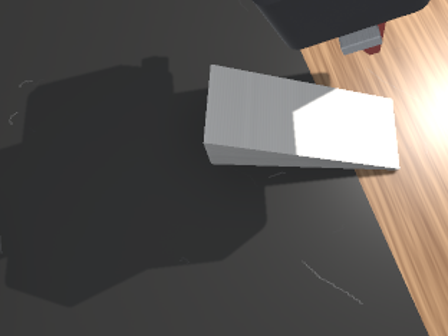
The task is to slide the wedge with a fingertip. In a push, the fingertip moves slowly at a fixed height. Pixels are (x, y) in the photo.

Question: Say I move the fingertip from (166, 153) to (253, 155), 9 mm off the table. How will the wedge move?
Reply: It slides, and turns counterclockwise by about 15° (seen from above).
